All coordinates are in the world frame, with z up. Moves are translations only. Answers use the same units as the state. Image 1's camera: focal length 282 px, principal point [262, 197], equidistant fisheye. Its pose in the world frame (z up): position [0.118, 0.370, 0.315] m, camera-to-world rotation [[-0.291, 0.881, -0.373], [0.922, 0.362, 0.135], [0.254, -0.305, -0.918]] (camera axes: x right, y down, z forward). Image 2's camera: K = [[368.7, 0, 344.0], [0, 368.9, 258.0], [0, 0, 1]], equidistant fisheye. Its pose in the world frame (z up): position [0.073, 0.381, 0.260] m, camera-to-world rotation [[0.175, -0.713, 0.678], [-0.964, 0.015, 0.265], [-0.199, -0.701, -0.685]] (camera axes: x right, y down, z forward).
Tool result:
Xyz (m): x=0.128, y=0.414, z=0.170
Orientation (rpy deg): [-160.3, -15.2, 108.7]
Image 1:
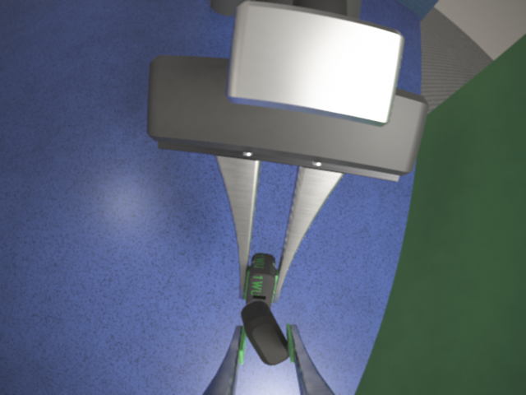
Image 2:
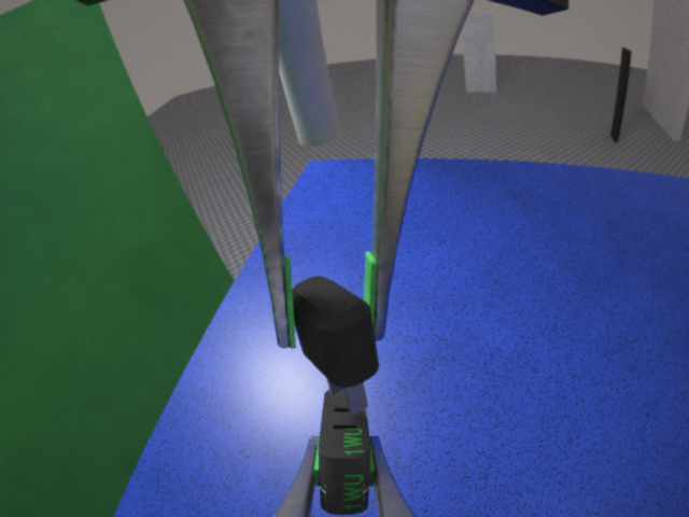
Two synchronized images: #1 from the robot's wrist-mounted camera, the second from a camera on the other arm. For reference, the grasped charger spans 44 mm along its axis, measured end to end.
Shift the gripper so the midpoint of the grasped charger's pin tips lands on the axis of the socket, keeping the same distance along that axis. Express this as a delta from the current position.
x=0.002, y=0.002, z=-0.002
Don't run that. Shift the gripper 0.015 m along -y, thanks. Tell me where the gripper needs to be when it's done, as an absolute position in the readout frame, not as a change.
x=0.128, y=0.399, z=0.170
